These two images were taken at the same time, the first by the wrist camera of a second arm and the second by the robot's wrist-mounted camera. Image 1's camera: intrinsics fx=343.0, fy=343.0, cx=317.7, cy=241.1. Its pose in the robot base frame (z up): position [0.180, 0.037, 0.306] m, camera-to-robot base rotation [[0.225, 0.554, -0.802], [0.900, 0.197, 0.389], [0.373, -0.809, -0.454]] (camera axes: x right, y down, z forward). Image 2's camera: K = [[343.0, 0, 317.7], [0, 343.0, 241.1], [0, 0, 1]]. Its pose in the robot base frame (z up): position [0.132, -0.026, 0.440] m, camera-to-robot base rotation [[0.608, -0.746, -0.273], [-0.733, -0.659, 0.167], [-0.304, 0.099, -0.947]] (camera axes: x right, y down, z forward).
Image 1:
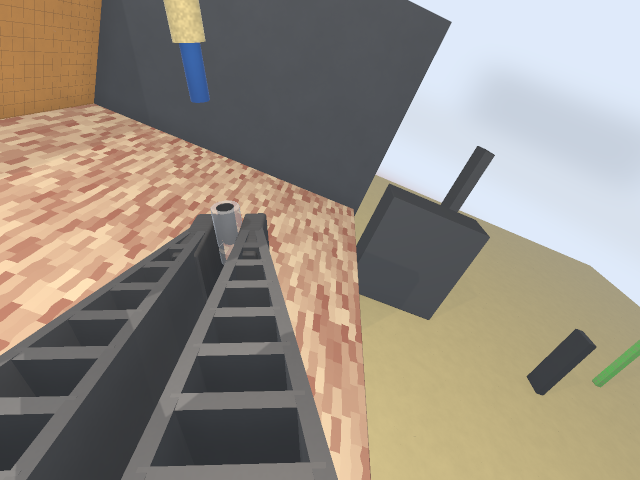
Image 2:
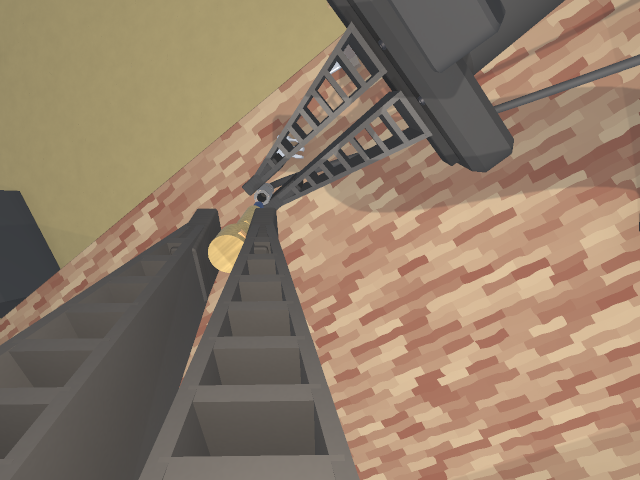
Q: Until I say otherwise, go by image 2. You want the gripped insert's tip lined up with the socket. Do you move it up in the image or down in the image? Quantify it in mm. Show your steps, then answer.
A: Tip at [258, 206], socket at [261, 197]
Gap along the axis ≈ 35.2 mm
Pushed straight in, it lands at [267, 191]
Its miss has a component of 6.3 px up in the image
Scale that way ≈ 1.64 px/mm
Offset = 6.3 / 1.64 = 3.8 mm
Answer: down, 3.8 mm
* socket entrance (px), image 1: [224, 207]
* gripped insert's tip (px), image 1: [200, 100]
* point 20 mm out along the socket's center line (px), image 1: [214, 149]
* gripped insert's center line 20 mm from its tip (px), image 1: [183, 9]
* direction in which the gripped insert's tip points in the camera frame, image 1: [0.01, 0.82, 0.57]
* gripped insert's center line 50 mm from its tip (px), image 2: [237, 240]
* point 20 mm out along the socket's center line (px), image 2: [256, 205]
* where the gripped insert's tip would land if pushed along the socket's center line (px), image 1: [222, 215]
